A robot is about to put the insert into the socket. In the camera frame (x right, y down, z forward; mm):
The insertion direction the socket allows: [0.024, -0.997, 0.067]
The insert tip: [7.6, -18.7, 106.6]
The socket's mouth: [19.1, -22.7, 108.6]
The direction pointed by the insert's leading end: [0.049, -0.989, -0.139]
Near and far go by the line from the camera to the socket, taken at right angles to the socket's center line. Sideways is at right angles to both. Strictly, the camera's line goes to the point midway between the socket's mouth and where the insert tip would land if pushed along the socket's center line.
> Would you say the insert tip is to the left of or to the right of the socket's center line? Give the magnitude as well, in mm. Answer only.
11.1 mm left
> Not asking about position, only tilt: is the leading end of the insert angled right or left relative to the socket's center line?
right
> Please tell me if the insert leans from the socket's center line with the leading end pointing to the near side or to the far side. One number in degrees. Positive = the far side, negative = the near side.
-12
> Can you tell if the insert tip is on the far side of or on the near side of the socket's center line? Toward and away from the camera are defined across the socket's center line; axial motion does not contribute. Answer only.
near side
